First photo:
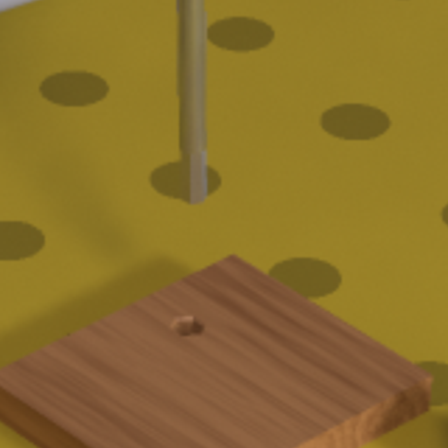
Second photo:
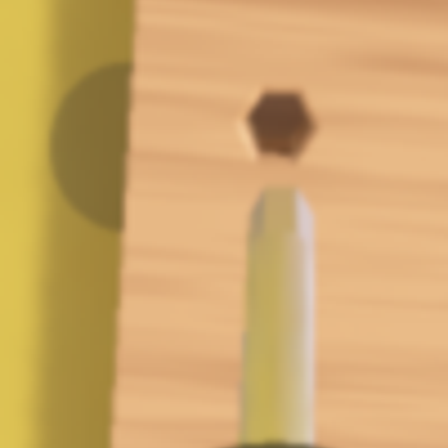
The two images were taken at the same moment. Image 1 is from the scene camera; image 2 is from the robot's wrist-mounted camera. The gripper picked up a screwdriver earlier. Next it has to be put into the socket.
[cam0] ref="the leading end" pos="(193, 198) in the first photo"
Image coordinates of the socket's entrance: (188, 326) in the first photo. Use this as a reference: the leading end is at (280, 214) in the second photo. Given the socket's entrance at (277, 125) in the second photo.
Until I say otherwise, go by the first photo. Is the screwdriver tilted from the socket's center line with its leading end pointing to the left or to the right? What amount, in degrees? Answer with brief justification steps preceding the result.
Leading end at (193, 198)
30 mm back along its center line: (191, 40)
If it were straight, that would be at (199, 38)
The difference has a component of 7.9 px to the left
At about 6.3 px/mm, that's 7.9 / 6.3 = 1.3 mm
Its back end leans asin(1.3 / 30) = 2° that way, so its leading end points to the right
Final answer: 2° right
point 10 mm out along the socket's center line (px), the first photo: (189, 276)
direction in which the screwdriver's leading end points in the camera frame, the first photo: [0.06, 0.76, 0.64]
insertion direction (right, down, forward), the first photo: [0.02, 0.77, 0.63]
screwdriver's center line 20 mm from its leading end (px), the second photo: (278, 318)
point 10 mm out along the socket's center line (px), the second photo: (279, 161)
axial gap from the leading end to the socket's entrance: 24.9 mm
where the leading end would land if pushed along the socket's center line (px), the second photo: (275, 118)
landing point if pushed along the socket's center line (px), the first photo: (189, 324)
